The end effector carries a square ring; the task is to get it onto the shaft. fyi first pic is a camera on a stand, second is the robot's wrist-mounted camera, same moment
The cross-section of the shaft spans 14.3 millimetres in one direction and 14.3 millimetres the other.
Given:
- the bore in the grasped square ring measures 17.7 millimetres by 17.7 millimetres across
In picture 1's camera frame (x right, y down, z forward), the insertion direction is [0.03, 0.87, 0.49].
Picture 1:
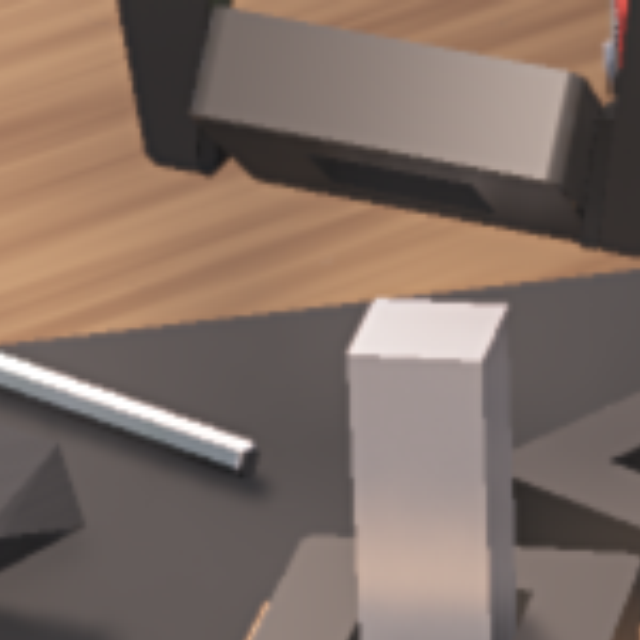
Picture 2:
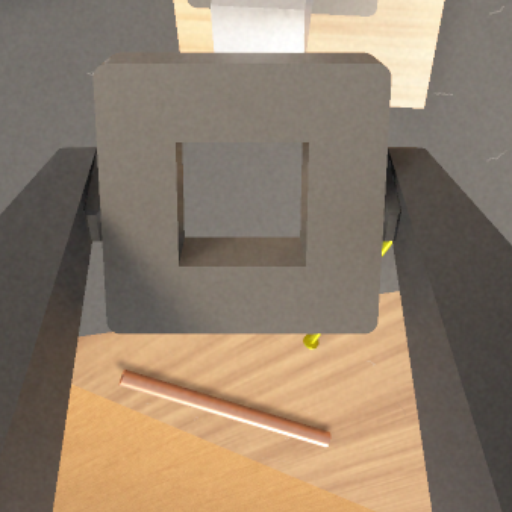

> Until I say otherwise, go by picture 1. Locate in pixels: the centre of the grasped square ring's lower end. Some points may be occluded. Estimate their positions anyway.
[401, 183]
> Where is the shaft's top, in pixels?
[427, 329]
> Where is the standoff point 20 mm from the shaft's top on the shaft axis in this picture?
[421, 152]
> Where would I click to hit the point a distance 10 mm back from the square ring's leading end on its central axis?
[421, 88]
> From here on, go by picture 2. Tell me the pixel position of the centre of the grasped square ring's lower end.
[242, 182]
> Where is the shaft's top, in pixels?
[258, 45]
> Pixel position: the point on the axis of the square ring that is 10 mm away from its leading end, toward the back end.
[242, 202]
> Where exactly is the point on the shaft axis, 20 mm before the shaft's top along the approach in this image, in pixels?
[241, 135]
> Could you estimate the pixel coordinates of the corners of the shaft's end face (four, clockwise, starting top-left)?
[210, 5], [304, 9], [302, 82], [216, 76]
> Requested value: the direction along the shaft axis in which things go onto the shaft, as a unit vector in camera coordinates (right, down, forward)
[0.13, -0.75, 0.64]
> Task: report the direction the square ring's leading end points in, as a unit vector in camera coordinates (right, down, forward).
[0.00, -0.29, 0.96]
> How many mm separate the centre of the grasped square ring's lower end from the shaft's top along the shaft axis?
20.4 mm
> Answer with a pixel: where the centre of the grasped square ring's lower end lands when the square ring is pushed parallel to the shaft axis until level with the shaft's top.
[258, 90]
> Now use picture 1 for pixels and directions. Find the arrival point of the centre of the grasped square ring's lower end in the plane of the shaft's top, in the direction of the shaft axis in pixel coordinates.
[408, 365]
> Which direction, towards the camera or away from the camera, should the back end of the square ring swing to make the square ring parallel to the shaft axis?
towards
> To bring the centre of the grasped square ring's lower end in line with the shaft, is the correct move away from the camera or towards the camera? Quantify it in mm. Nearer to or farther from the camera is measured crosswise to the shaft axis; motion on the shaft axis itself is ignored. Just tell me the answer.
away, 9.2 mm
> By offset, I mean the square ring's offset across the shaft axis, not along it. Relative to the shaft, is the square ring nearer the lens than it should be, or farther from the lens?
Nearer
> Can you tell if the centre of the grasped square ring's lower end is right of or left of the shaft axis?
left
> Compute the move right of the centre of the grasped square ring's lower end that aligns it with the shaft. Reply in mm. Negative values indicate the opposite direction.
2.2
